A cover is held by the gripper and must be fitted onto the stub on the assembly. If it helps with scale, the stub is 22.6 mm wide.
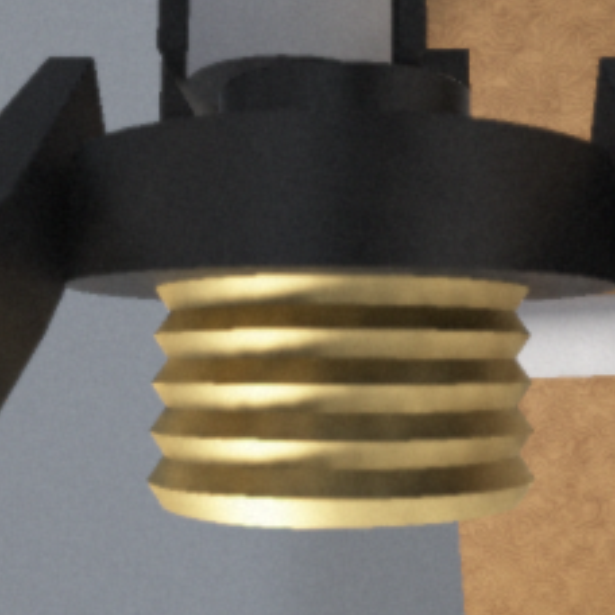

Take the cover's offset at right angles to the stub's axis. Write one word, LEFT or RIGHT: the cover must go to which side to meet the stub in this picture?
LEFT

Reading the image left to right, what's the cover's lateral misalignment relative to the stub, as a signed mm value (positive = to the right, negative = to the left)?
+6 mm

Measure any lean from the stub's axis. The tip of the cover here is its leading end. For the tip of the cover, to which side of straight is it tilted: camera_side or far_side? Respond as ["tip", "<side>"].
["tip", "camera_side"]
